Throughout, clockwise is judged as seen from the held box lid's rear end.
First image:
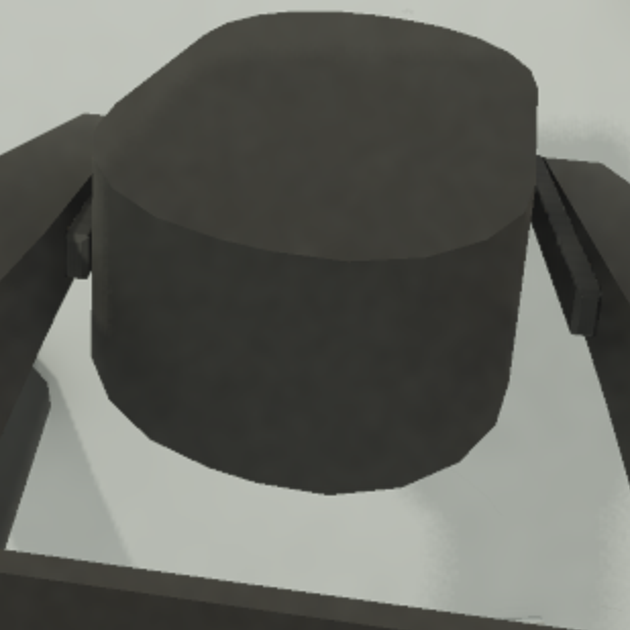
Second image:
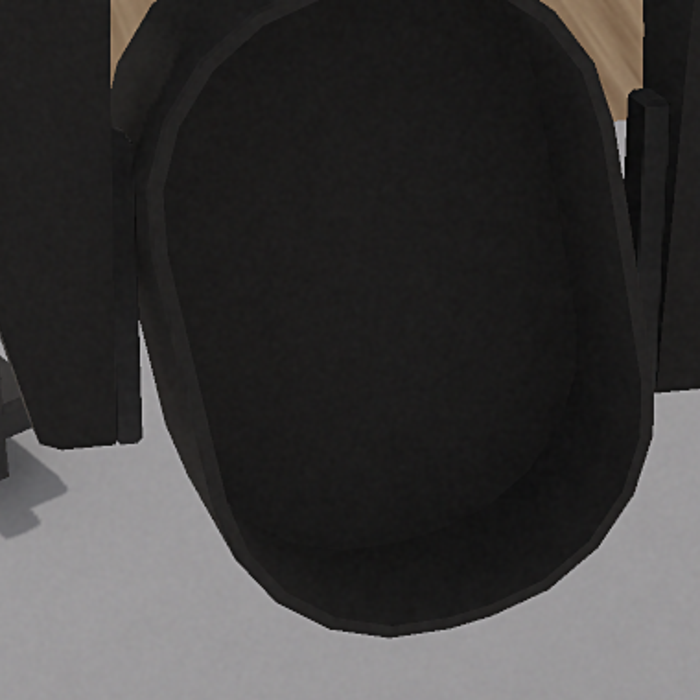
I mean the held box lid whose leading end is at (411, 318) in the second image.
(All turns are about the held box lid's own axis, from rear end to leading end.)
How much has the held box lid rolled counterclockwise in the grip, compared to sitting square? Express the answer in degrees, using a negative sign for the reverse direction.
-12
